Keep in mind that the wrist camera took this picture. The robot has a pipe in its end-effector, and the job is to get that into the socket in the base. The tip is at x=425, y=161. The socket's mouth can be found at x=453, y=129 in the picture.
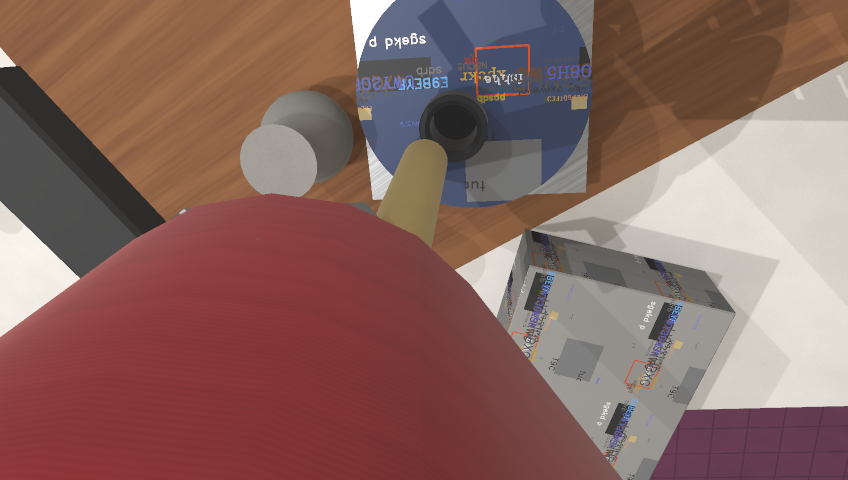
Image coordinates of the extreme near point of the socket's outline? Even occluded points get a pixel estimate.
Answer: x=459, y=106

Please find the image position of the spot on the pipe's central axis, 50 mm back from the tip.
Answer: x=409, y=209

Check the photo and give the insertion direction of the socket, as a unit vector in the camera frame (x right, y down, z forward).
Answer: [0.10, -0.41, 0.91]

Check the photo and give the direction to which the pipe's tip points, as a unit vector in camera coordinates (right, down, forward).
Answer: [0.09, -0.41, 0.91]

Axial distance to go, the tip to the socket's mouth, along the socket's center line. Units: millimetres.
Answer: Hard to tell from nearly end-on: probably 0 to 19 mm. A look from the side would settle it.

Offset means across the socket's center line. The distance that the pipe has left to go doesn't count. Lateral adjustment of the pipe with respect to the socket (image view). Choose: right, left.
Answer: Right

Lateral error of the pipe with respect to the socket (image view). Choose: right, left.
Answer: Left

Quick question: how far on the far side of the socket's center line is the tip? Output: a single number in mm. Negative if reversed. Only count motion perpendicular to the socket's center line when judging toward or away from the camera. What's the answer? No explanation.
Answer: 14.5

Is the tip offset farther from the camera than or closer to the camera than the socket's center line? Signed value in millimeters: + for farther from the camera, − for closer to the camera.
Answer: 14.5
